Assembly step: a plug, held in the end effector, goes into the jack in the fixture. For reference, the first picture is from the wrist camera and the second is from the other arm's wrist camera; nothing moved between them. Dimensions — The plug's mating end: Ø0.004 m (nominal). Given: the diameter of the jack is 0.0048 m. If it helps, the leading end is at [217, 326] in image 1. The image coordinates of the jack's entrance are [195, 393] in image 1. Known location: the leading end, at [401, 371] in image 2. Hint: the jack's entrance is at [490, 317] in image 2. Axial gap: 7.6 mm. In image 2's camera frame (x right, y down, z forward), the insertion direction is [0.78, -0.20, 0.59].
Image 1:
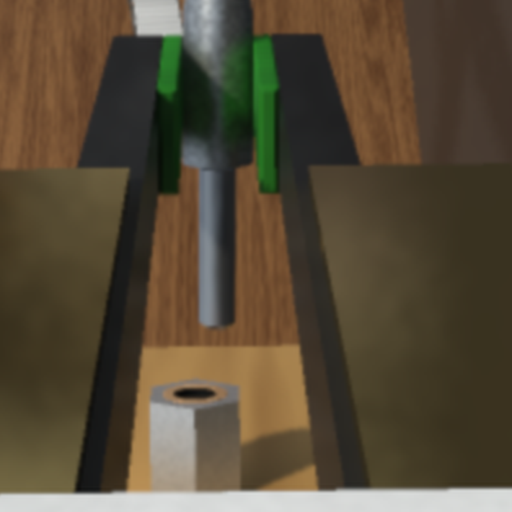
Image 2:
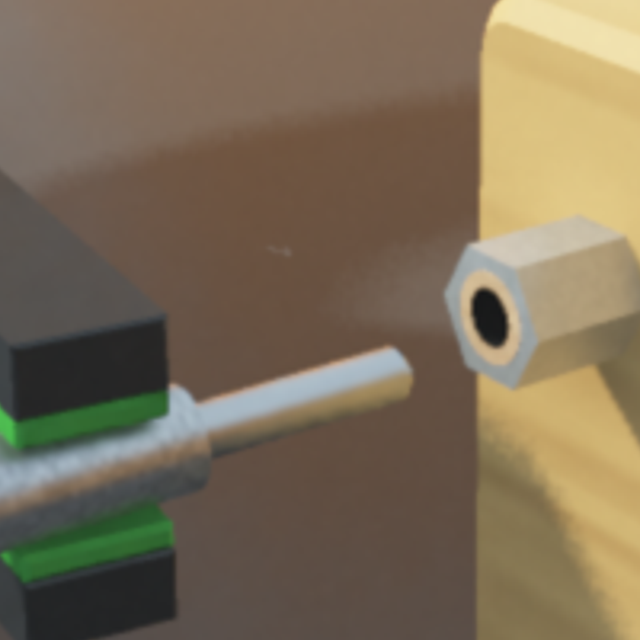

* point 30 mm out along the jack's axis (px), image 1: [191, 120]
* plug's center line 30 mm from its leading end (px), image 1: [218, 51]
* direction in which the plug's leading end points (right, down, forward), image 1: [0.00, 1.00, 0.09]
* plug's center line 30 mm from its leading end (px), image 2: [23, 486]
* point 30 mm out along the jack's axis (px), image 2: [134, 423]
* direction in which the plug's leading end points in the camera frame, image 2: [0.80, -0.21, 0.56]
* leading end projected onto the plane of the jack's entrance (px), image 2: [484, 346]
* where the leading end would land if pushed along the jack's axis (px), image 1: [218, 395]
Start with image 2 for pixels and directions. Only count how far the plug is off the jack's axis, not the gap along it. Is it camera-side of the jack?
No.
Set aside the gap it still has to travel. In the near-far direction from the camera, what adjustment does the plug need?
Move it nearer the camera.
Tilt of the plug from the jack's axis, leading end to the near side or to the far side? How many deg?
near side, 2 deg
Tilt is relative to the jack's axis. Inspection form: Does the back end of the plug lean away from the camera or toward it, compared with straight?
The back end leans 2° away from the camera.
